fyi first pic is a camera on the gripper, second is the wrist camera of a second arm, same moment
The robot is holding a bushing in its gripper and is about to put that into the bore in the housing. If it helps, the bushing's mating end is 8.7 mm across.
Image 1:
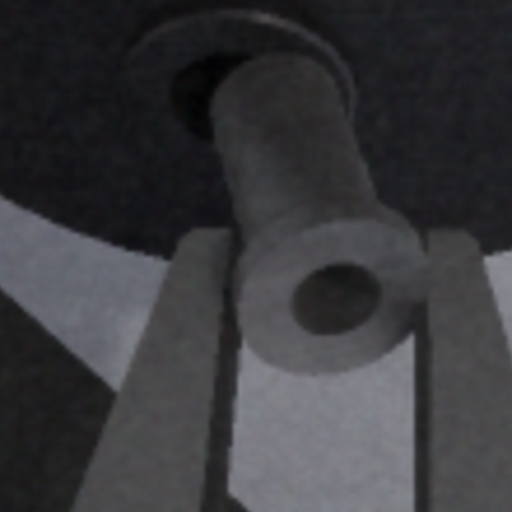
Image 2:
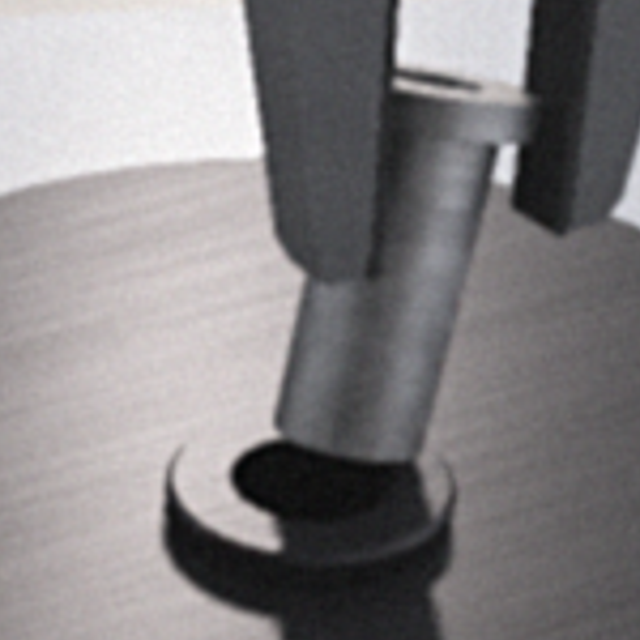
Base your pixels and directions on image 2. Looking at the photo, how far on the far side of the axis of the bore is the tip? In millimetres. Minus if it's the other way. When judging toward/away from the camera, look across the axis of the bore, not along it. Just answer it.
2
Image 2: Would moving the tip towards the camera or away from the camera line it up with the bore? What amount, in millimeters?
2 mm towards
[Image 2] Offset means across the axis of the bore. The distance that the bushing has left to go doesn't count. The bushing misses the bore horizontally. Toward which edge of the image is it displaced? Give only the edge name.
right
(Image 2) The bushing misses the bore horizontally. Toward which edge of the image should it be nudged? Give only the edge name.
left
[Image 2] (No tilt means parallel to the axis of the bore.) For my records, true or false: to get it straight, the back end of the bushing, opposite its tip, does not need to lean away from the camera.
True
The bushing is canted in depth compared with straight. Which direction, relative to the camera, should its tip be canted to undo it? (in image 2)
Away from the camera
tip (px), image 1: [274, 106]
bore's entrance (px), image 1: [236, 101]
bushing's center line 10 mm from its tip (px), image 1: [303, 199]
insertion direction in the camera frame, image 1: [0.02, -0.63, 0.77]
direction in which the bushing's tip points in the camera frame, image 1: [-0.23, -0.47, 0.85]
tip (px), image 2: [347, 436]
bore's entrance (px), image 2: [310, 477]
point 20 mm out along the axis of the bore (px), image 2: [346, 138]
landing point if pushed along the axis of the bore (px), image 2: [344, 458]
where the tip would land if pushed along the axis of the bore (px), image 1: [275, 91]
